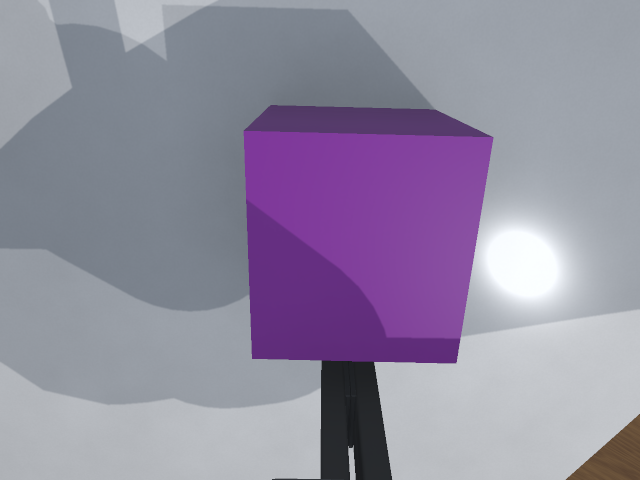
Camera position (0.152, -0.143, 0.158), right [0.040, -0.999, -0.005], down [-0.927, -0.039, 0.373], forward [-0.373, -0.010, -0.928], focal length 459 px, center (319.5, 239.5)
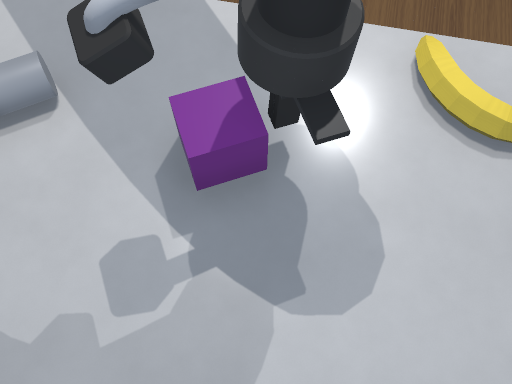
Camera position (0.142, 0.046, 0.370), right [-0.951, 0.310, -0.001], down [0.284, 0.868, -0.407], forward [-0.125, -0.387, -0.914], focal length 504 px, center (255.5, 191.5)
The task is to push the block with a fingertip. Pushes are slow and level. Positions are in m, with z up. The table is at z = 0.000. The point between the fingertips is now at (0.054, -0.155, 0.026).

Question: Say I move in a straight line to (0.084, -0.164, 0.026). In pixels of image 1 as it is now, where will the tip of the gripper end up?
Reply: (376, 286)

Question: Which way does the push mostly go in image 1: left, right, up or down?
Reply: up

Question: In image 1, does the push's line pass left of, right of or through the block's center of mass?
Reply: Right of it

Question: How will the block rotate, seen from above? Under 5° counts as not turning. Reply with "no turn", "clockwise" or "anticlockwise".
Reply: anticlockwise

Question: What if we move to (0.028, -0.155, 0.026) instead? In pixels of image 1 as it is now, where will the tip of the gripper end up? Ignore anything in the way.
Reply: (340, 419)

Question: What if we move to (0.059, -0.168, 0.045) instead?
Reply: (391, 387)

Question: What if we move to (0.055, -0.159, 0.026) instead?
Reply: (355, 360)

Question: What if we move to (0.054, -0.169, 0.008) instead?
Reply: (377, 334)
